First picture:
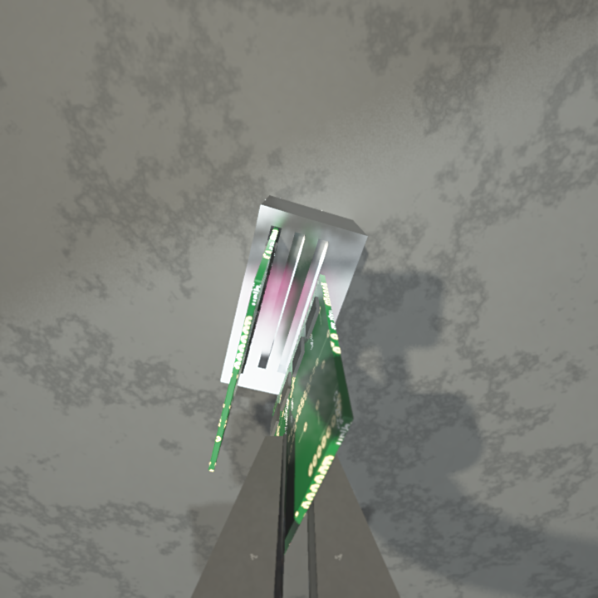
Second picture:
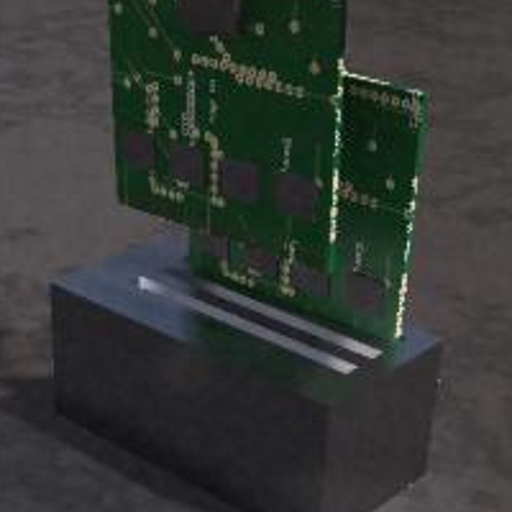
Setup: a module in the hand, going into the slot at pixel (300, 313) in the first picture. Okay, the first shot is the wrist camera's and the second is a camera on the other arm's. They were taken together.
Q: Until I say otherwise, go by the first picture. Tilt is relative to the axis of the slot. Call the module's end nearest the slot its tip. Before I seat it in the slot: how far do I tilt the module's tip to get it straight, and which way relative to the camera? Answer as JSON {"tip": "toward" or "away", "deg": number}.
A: {"tip": "away", "deg": 2}
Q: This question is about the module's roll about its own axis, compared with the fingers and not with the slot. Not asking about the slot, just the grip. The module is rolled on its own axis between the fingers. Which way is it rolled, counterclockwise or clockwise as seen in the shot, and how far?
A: Clockwise, 16°
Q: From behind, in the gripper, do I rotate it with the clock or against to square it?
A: against
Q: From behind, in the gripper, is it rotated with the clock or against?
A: with
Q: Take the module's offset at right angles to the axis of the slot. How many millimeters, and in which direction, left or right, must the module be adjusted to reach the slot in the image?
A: 1.4 mm, right
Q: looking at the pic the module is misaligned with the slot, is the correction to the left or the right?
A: to the right
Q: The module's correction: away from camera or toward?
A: Toward the camera.
